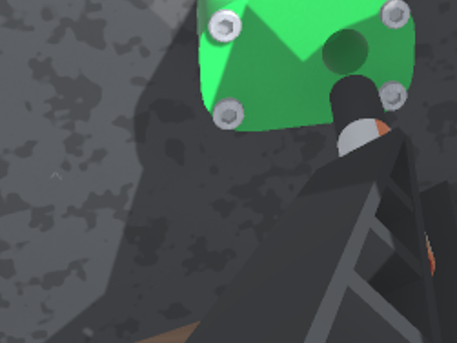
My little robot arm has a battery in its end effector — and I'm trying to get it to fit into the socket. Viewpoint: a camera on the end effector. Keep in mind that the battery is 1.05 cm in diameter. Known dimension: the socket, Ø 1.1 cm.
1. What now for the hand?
Swing the battery's rear end 8° right and 8° toward the top of the picture, pivoting on its tip. Shift the battery 0.0067 m toward the top of the picture. Then push it straight in.
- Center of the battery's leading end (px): (353, 94)
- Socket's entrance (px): (345, 52)
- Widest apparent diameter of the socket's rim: 49 px
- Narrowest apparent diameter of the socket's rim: 44 px
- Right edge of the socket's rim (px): (368, 49)
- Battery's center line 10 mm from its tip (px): (360, 123)
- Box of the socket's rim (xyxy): [322, 28, 368, 74]
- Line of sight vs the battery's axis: 34°
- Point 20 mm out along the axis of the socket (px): (374, 88)
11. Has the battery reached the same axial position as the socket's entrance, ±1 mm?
No
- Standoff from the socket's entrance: 0.0080 m
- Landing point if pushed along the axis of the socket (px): (343, 79)
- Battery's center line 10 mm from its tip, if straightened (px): (368, 116)
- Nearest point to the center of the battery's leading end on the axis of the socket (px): (355, 65)
